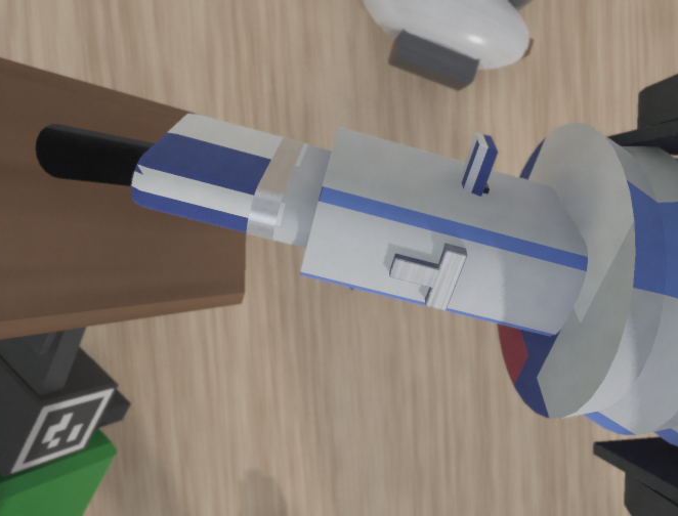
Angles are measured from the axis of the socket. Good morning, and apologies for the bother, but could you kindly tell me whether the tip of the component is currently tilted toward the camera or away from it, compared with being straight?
Toward

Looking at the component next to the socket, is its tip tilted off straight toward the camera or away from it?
Its tip is tilted off toward the camera.

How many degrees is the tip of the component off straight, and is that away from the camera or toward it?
28°, toward the camera

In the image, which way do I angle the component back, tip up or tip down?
Tip down

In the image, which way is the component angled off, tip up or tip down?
Tip up
